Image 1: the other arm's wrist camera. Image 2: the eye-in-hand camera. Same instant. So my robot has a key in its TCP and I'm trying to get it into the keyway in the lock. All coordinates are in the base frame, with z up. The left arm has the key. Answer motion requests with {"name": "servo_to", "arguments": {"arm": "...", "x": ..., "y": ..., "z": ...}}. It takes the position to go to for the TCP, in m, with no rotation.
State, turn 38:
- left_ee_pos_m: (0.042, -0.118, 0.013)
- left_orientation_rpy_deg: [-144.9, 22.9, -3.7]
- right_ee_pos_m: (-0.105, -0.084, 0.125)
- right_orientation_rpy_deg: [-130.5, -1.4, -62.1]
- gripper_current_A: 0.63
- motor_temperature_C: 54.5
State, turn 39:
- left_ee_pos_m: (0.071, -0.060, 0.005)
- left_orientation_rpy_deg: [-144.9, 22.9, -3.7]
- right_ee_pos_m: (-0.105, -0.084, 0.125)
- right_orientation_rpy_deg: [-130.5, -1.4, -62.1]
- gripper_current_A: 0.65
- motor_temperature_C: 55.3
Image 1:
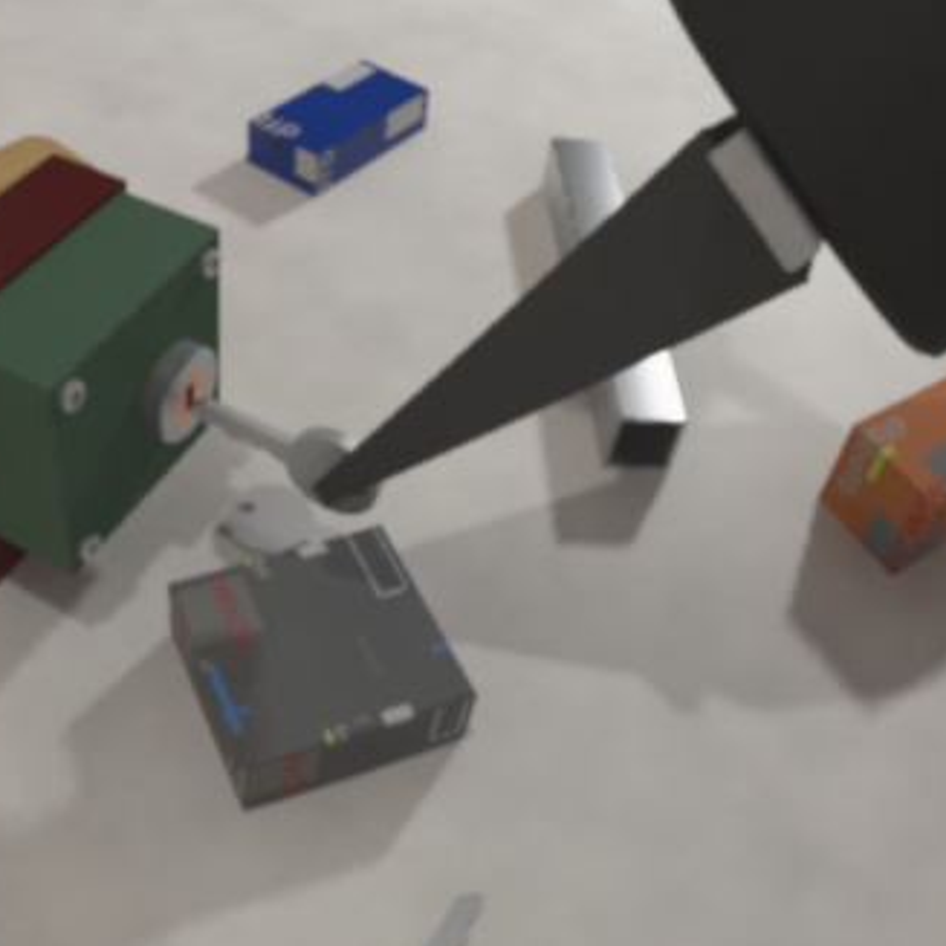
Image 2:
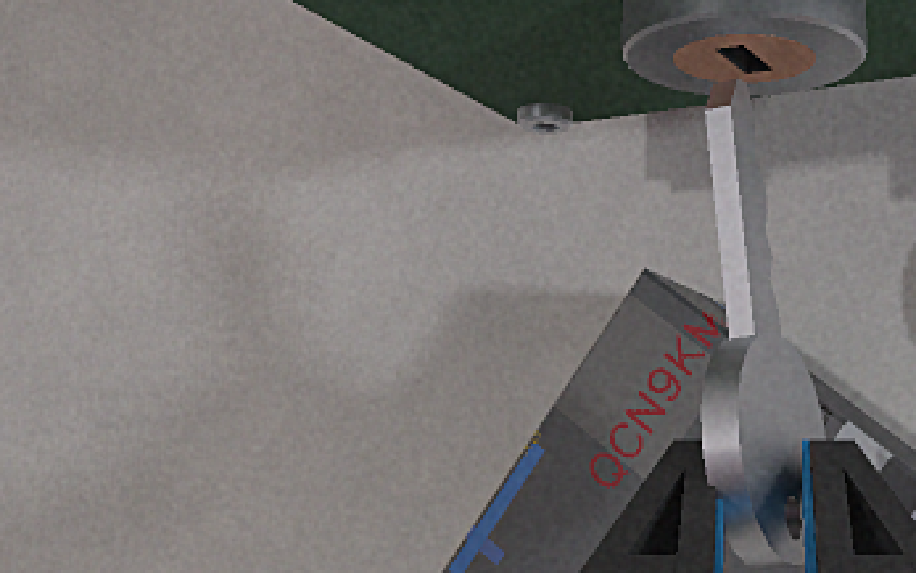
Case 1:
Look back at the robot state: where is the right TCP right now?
(-0.105, -0.084, 0.125)
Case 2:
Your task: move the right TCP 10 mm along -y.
{"name": "servo_to", "arguments": {"arm": "right", "x": -0.105, "y": -0.094, "z": 0.125}}
